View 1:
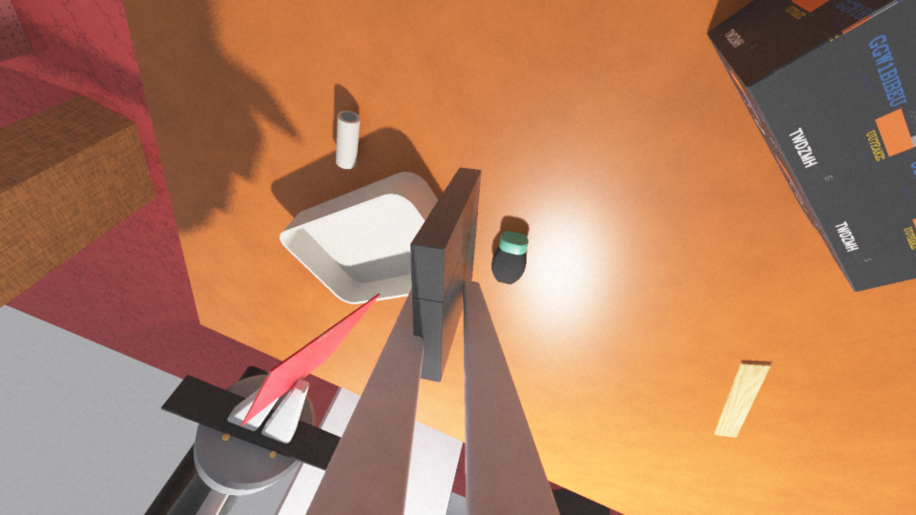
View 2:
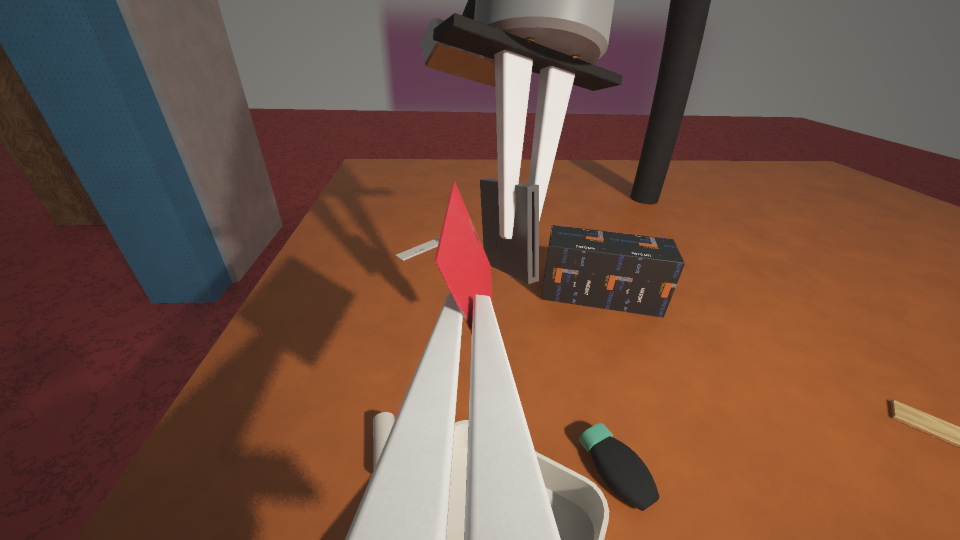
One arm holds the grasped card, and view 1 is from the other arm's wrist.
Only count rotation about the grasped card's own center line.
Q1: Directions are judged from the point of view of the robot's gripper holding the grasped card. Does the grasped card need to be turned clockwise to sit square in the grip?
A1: yes

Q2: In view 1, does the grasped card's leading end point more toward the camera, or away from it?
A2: toward
